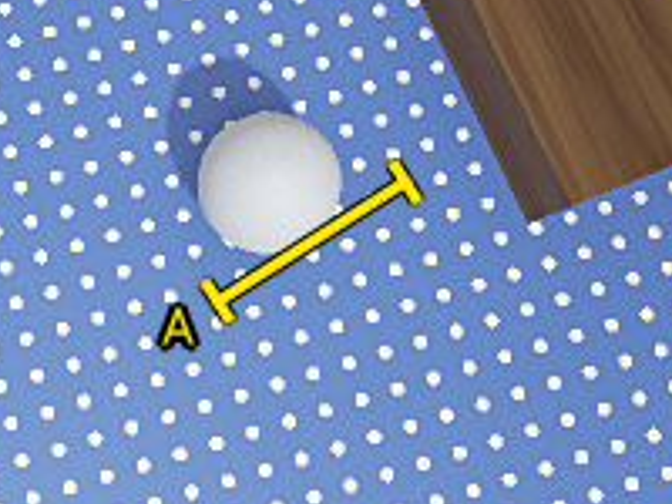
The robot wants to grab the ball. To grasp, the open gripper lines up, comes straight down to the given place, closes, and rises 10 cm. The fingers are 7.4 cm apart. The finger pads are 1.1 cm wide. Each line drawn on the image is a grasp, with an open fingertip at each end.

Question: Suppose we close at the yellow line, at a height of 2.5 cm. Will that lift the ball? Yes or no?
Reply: No
